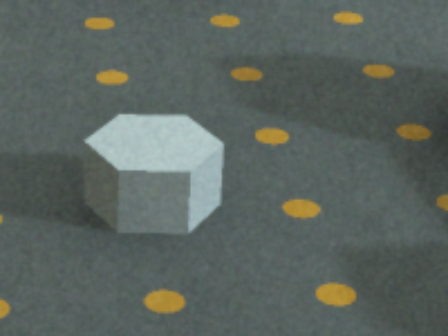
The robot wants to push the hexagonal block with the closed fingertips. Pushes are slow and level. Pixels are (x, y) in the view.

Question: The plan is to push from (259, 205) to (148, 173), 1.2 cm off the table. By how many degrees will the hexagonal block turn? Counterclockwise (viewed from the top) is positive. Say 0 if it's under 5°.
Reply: 0
